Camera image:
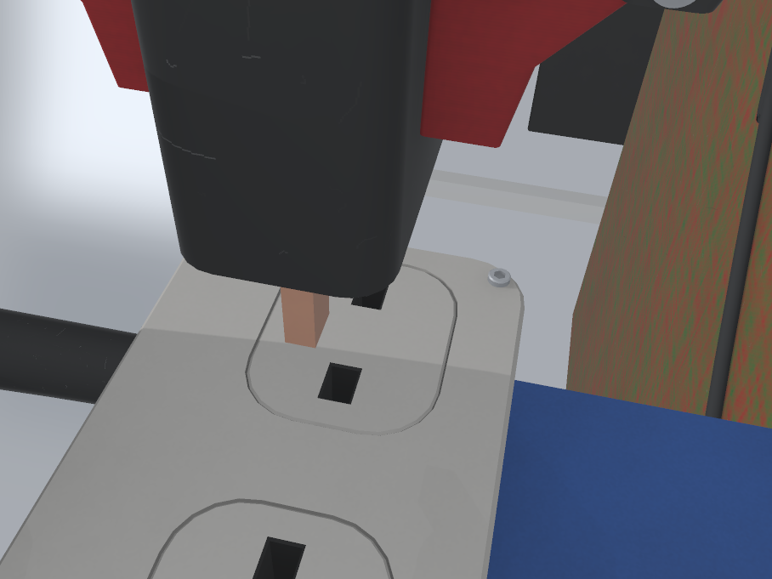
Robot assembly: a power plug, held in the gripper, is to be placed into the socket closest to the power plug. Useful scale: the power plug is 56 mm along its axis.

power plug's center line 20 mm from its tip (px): [327, 152]
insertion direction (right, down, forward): [-0.04, 0.70, 0.71]
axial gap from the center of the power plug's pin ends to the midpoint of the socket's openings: 26.0 mm
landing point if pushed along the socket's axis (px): [332, 393]

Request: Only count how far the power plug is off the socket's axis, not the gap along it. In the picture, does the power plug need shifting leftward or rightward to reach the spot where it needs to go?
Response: It needs shifting rightward.

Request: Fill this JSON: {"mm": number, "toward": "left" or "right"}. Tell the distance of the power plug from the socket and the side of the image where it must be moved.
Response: {"mm": 3.9, "toward": "right"}

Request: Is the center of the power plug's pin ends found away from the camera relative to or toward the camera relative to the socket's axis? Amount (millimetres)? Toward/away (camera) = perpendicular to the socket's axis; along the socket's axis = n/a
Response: 12.9 mm toward

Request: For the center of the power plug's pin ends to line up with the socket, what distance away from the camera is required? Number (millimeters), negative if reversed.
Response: 12.9

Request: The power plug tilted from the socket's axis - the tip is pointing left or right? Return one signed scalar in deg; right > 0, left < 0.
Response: 0
